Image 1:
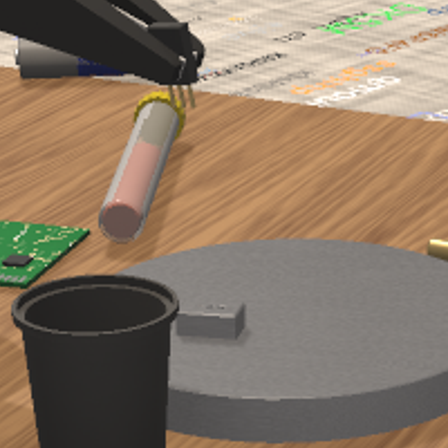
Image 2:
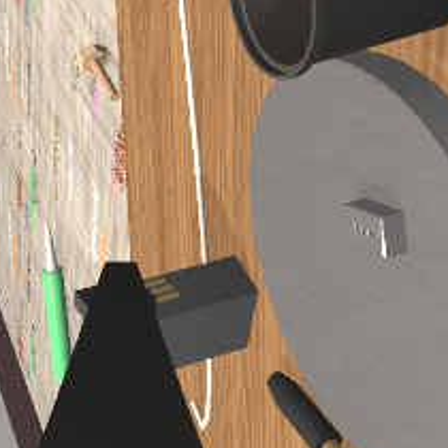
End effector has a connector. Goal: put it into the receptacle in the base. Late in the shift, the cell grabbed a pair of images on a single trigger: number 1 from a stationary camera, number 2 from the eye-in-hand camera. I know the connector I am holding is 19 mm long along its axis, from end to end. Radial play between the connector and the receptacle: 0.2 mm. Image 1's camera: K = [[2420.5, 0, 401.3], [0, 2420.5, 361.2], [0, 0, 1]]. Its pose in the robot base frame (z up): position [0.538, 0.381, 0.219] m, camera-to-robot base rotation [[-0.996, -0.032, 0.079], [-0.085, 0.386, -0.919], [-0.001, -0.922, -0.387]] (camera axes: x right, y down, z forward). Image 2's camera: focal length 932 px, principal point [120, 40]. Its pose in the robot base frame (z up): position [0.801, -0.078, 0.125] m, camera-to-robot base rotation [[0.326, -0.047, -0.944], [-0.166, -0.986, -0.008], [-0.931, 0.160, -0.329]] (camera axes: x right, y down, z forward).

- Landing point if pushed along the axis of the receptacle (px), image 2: [374, 232]
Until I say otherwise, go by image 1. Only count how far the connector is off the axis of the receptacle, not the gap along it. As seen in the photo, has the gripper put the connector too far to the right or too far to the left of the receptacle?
It has put it too far to the left.
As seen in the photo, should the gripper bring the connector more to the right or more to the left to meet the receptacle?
It should bring it more to the right.
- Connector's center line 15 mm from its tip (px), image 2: [103, 305]
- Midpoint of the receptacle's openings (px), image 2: [362, 230]
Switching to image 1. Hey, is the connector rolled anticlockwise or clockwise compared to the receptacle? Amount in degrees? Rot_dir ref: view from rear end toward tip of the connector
Clockwise, 17°
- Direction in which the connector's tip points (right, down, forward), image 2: [0.87, -0.11, 0.47]
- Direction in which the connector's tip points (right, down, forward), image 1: [0.16, 0.90, 0.40]
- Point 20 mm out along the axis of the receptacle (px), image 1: [207, 223]
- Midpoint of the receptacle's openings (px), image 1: [210, 306]
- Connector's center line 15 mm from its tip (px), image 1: [170, 43]
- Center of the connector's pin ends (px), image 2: [171, 286]
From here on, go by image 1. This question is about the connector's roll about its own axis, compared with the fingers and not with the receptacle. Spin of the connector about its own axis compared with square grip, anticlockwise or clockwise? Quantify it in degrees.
0°
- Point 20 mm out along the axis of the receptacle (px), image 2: [282, 252]
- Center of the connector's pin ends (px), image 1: [184, 107]
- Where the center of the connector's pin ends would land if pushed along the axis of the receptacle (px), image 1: [191, 306]
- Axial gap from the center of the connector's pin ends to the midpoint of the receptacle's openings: 47.1 mm
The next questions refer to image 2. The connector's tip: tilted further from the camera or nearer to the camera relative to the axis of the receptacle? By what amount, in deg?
Further, 9°
